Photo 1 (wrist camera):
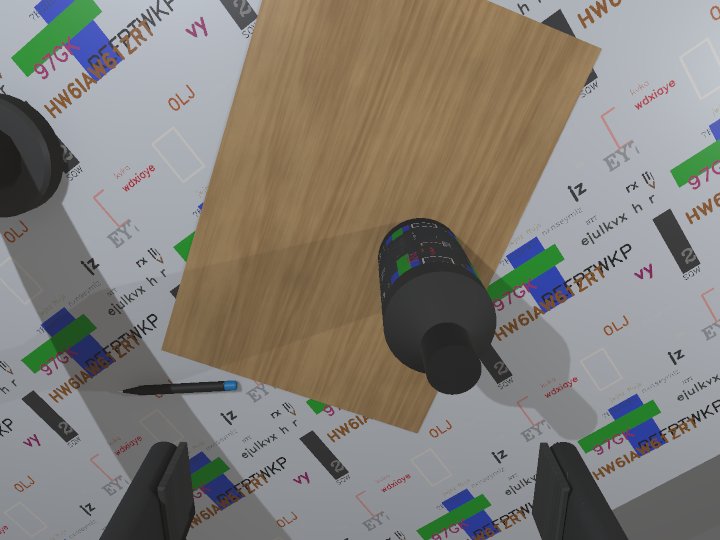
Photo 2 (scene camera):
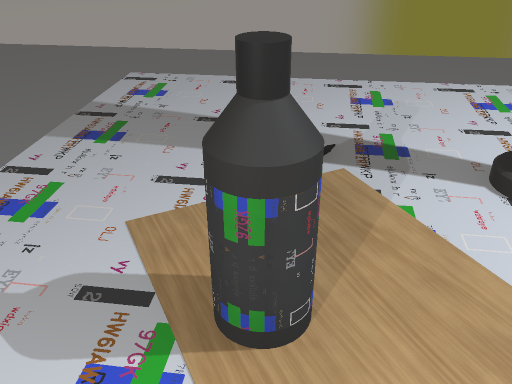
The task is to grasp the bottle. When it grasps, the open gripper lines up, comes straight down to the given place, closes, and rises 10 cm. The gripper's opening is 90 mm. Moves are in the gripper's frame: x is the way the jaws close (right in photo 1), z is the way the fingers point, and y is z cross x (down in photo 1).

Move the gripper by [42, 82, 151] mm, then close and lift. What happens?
The fingers miss it, and close on air.

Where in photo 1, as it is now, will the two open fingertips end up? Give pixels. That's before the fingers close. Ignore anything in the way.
[358, 417] and [520, 417]

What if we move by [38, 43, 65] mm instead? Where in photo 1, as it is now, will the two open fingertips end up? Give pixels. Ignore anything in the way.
[346, 457] and [575, 458]

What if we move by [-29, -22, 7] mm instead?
[80, 391] and [425, 391]

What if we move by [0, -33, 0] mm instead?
[178, 364] and [548, 364]
